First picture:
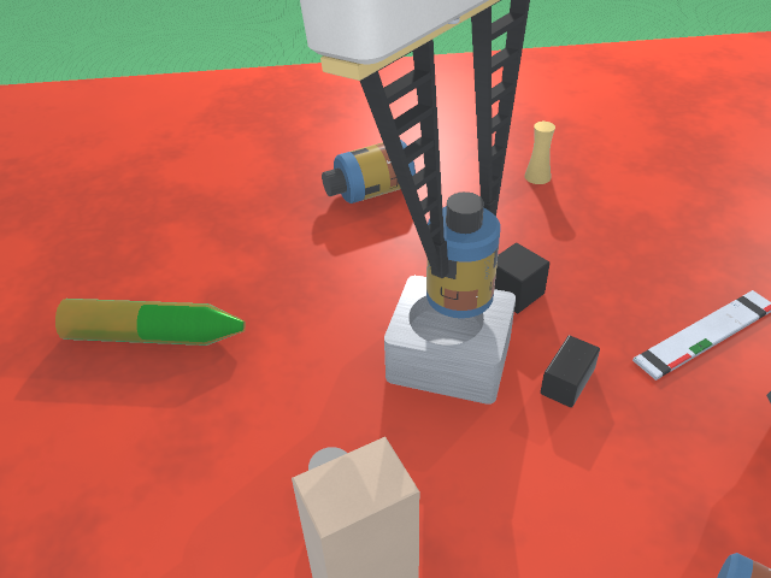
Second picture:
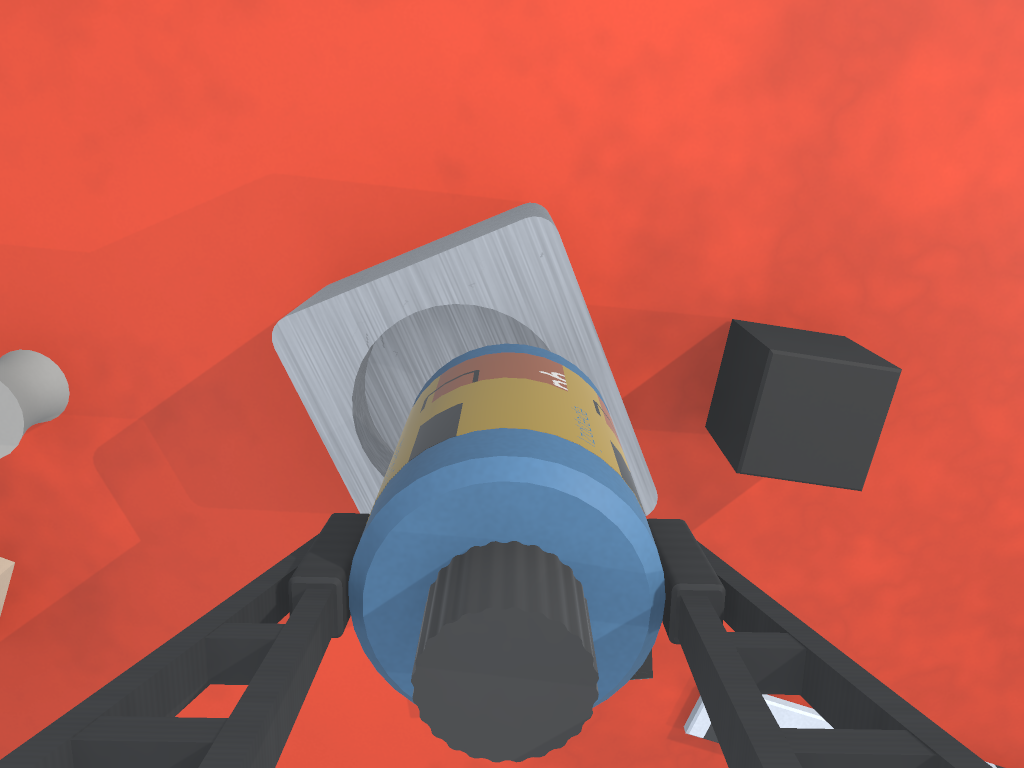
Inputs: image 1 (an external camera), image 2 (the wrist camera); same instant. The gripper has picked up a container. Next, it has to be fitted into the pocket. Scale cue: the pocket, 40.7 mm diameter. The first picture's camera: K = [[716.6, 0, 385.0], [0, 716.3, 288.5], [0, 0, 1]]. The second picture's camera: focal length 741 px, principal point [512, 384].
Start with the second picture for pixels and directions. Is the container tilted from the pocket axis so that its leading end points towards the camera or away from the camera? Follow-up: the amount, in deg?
0 degrees
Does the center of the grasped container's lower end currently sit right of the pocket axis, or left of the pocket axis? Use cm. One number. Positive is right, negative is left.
0.94
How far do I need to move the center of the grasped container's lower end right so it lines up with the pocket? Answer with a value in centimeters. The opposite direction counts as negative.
-0.94
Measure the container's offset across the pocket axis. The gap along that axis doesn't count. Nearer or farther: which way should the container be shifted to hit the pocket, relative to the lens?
Nearer
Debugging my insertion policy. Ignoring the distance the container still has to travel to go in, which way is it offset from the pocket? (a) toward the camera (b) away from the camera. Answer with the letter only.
b
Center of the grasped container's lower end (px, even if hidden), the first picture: [459, 297]
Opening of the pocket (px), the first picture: [446, 317]
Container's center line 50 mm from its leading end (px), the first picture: [464, 223]
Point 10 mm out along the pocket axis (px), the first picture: [446, 304]
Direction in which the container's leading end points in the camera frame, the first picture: [0.03, 0.73, 0.68]
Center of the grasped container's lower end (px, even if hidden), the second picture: [509, 439]
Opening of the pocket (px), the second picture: [460, 410]
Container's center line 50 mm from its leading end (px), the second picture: [506, 608]
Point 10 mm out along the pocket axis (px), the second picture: [456, 430]
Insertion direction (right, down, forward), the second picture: [0.00, -0.31, 0.95]
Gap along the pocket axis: 0.92 cm
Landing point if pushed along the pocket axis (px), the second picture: [510, 420]
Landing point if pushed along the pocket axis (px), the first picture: [458, 309]
